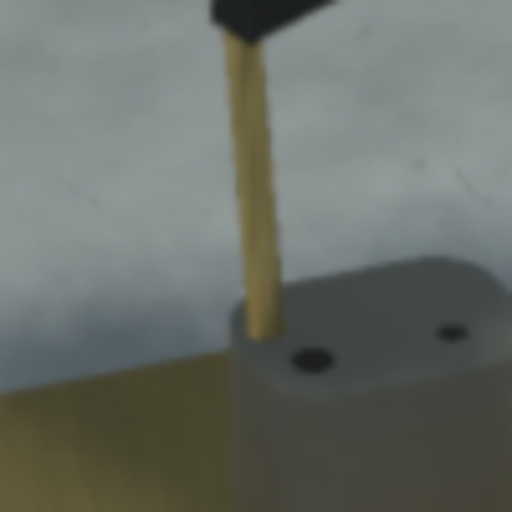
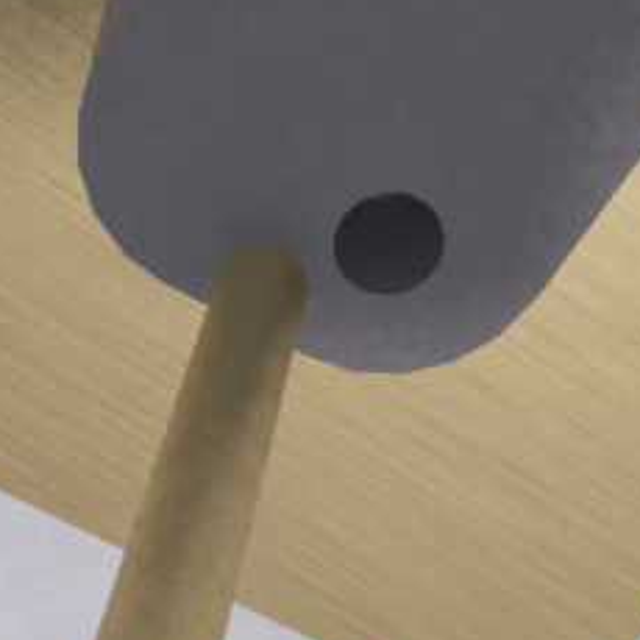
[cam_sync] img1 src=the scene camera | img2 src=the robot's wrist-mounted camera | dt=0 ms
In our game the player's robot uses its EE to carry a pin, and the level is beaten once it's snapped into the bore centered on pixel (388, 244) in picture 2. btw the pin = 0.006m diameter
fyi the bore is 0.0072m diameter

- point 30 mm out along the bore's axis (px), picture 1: (312, 198)
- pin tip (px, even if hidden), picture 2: (263, 281)
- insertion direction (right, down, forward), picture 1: [0.06, 0.79, 0.61]

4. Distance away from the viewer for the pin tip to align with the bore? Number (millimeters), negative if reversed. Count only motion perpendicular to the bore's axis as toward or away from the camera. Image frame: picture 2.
-1.1
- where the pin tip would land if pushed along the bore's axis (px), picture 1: (267, 345)
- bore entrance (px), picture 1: (312, 360)
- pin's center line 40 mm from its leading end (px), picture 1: (248, 106)

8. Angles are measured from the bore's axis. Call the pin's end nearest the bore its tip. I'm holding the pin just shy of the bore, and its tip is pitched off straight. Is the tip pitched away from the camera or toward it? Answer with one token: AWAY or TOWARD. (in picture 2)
AWAY

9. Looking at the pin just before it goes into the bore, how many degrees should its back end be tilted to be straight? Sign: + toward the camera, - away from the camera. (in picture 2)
-2°
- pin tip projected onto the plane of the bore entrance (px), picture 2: (264, 267)
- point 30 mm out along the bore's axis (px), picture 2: (412, 484)
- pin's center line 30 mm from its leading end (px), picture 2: (196, 515)
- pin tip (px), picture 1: (267, 334)

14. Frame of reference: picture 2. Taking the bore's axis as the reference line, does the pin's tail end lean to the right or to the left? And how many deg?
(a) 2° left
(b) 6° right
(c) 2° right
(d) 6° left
d

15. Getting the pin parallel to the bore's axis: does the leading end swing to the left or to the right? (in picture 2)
left

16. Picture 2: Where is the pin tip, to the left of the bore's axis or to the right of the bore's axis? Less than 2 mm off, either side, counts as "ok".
left
